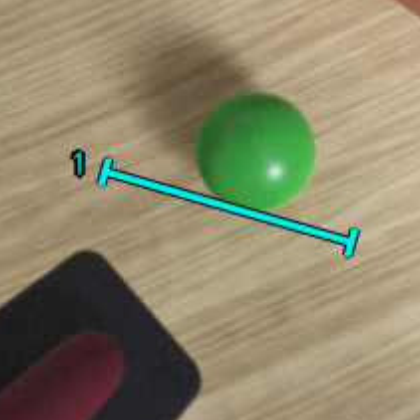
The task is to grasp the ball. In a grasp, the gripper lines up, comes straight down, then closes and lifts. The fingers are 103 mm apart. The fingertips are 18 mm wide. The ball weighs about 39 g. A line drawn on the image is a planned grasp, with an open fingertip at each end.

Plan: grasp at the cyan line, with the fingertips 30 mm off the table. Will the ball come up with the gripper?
No.
